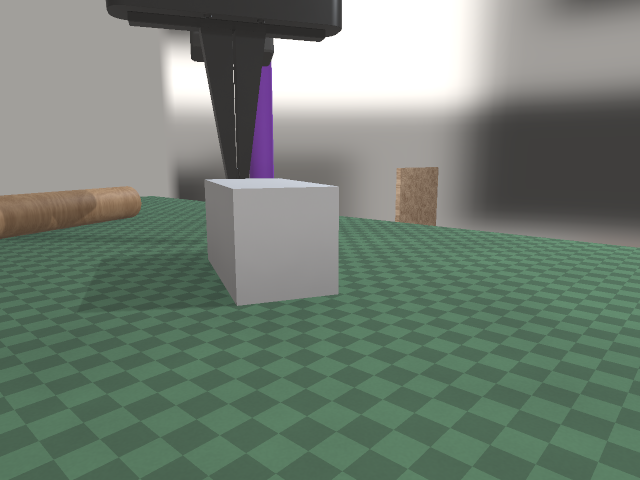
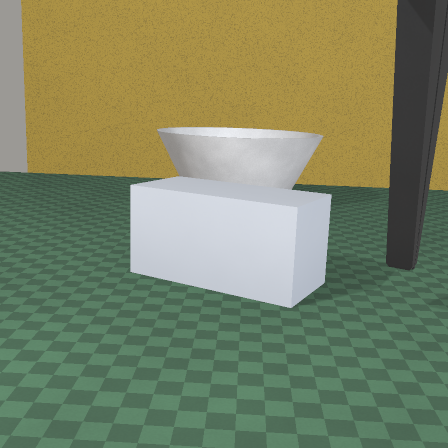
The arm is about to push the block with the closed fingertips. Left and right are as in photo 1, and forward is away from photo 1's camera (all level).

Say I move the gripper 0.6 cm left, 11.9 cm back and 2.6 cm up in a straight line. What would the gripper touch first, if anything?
The block
